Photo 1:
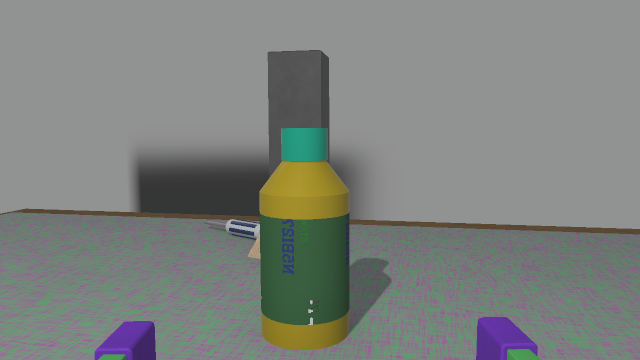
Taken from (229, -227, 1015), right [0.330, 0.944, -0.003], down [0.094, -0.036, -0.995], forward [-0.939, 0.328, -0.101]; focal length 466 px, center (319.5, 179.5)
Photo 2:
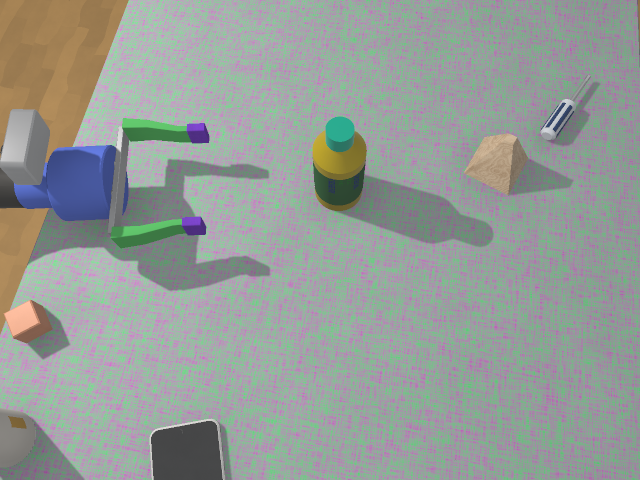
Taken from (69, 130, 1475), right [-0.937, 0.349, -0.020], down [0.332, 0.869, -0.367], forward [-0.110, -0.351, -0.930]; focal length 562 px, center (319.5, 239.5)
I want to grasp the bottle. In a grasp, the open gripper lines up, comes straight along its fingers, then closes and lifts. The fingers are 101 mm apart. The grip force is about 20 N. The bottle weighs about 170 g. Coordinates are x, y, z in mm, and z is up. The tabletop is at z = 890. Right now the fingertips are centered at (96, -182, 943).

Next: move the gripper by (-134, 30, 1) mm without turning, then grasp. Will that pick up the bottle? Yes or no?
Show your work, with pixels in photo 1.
Open fingertips: (208, 249) and (375, 247)
Their height above the table: 54 mm
Way in: clear.
The fingers overlap it by 21 mm from their tips.
Width at the pads: 52 mm
Once gripped, the pads press on it about 15° from head-on.
Weight: about 170 g
Center of mass: (304, 247)
The pads can hold that.
Answer: Yes
